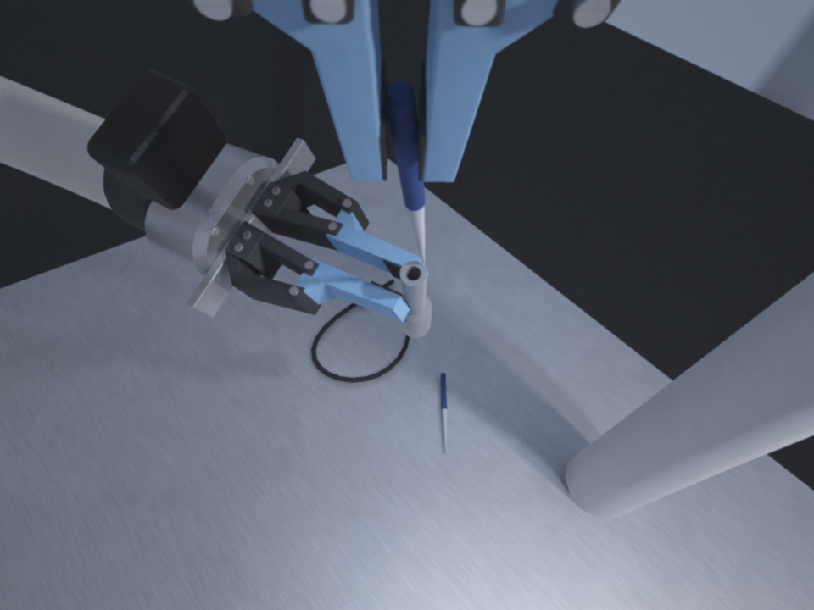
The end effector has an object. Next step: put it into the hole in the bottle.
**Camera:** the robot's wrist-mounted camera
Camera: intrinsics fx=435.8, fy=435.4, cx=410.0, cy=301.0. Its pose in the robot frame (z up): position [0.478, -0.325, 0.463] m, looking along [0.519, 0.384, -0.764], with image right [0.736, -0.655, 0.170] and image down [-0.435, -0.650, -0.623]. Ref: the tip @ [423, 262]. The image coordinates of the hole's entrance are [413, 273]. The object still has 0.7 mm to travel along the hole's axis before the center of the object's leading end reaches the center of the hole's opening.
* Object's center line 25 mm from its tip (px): [420, 238]
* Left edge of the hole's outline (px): [405, 273]
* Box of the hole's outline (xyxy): [405, 266, 421, 280]
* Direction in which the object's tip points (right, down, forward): [0.08, 0.28, 0.96]
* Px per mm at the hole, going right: 2.3
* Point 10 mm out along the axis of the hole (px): [412, 265]
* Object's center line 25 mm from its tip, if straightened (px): [423, 239]
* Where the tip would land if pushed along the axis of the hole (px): [423, 263]

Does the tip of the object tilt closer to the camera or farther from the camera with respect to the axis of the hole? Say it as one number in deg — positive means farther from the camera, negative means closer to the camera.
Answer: -1

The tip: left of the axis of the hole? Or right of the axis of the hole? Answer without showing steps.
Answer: Right

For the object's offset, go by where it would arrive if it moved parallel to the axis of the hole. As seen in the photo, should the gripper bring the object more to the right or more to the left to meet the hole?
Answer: It should bring it more to the left.

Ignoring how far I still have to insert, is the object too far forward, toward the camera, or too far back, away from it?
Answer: It's too far back.

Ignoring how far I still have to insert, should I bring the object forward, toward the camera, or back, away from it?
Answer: I should bring it forward.

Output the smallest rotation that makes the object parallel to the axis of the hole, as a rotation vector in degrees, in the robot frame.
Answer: [3, 2, 2]

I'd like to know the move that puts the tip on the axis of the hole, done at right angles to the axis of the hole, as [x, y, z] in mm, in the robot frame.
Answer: [-5.8, -0.5, -2.7]

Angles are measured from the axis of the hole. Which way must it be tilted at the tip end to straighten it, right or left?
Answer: left

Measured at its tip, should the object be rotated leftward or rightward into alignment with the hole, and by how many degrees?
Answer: Leftward, 3°
